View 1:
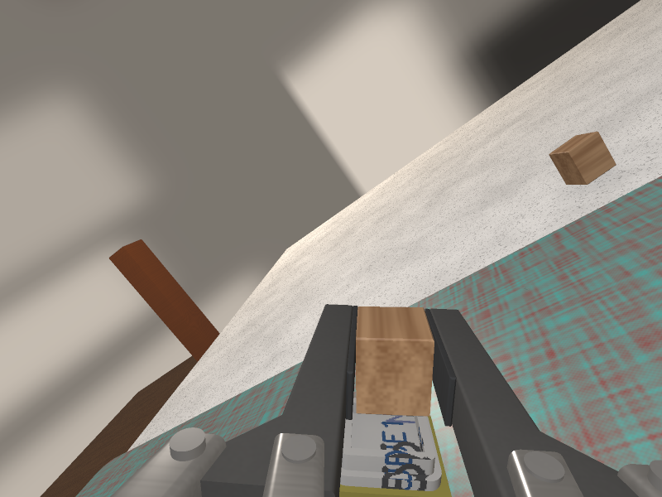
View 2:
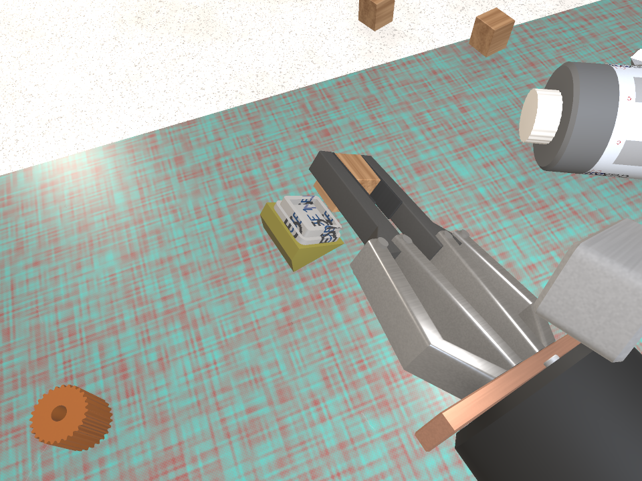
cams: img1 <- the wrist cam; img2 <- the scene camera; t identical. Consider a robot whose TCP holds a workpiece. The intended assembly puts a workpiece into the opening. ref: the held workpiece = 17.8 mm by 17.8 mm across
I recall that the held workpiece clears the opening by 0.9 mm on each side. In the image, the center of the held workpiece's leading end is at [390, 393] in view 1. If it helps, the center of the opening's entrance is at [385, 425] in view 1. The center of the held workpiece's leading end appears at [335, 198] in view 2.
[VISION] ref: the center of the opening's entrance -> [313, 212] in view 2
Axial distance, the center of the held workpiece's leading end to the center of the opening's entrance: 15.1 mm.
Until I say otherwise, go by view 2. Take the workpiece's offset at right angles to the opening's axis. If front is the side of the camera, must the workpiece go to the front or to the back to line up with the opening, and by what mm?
To the back, 3.4 mm.

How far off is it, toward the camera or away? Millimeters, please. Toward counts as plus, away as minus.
+3.4 mm

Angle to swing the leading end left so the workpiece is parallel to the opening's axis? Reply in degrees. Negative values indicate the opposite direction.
-1.1

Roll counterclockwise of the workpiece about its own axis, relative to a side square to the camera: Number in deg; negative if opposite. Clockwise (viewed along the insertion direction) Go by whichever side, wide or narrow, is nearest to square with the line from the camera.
-34.3
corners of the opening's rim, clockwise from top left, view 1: [352, 402], [415, 405], [424, 452], [351, 447]
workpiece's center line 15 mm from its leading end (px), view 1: [392, 342]
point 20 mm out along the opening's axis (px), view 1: [388, 363]
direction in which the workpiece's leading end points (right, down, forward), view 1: [0.02, 0.95, 0.30]
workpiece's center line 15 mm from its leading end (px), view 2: [351, 175]
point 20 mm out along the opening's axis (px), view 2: [332, 182]
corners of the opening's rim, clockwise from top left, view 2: [289, 199], [316, 198], [336, 224], [309, 226]
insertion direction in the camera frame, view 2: [-0.48, 0.69, 0.55]
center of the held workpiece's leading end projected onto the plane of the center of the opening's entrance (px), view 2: [320, 220]
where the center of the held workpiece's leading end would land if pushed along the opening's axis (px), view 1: [388, 441]

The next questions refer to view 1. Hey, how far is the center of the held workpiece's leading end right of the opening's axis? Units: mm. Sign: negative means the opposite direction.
+1.0

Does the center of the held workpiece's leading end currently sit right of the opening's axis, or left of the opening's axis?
right
